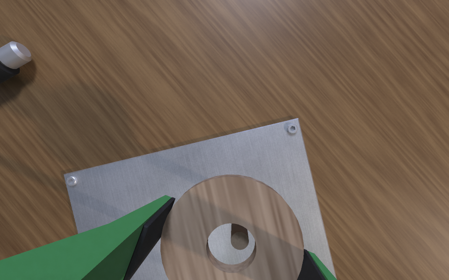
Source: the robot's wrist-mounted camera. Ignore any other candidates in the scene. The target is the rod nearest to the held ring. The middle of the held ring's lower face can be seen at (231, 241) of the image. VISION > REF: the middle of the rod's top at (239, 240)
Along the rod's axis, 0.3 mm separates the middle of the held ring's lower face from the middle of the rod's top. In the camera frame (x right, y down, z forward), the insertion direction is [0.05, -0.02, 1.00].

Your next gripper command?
It's lined up and straight, so push it straight on.
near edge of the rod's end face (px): (239, 231)
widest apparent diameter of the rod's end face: 18 px
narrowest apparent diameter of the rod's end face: 18 px
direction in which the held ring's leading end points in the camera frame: [0.04, -0.01, 1.00]
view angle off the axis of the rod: 25°
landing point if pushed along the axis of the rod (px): (231, 240)
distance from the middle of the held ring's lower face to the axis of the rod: 0.3 cm
